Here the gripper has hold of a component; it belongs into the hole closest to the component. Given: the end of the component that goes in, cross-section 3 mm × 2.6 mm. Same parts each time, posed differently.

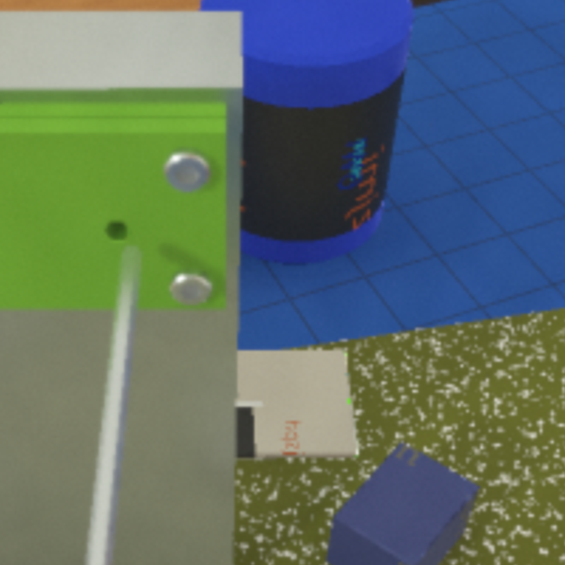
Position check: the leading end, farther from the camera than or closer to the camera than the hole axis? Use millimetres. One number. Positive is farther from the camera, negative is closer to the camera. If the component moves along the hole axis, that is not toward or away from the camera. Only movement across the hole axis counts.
0
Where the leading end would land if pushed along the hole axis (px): (133,231)
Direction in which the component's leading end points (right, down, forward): [0.02, -0.80, 0.59]

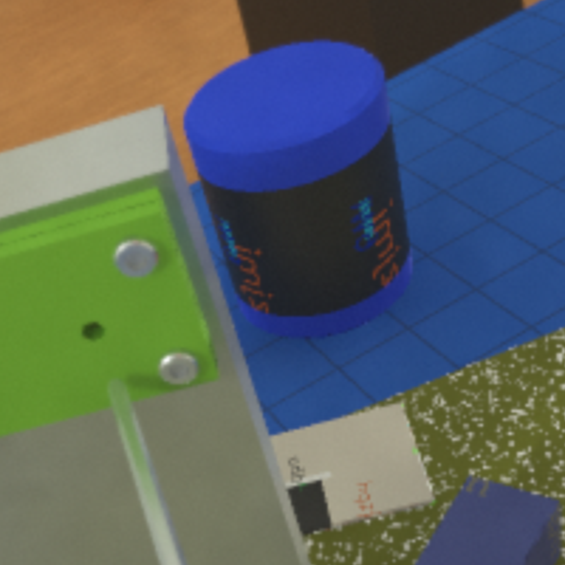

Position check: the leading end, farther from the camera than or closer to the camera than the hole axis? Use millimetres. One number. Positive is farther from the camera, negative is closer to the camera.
9
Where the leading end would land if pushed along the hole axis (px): (115,376)
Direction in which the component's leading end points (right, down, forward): [-0.23, -0.51, 0.83]
